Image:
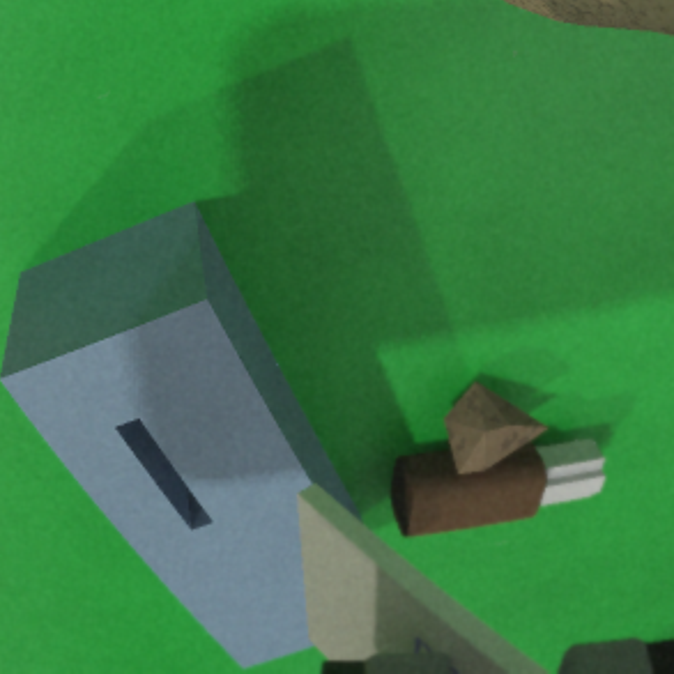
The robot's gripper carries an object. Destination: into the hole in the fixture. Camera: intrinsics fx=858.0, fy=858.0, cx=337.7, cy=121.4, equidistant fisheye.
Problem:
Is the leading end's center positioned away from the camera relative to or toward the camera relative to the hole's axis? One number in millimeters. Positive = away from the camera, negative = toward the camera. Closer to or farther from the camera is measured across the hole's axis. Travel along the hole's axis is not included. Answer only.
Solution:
-25.9
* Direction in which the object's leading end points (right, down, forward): [-0.63, -0.28, 0.73]
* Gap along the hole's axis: 40.4 mm
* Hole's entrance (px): (166, 478)
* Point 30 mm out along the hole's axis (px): (181, 640)
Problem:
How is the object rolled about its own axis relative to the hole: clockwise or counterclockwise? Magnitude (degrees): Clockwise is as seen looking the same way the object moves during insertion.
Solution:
Clockwise, 18.6°
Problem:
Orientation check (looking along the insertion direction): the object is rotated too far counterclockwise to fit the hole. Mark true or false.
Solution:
False
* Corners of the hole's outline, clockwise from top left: (114, 427), (139, 418), (213, 522), (191, 530)
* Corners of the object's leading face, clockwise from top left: (295, 492), (314, 481), (323, 628), (307, 638)
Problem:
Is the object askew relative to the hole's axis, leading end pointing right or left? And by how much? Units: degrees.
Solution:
Left, 27.0°
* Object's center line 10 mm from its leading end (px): (377, 629)
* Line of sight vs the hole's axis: 45.9°
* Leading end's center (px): (310, 567)
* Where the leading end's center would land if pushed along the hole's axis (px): (255, 333)
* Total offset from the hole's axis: 30.1 mm
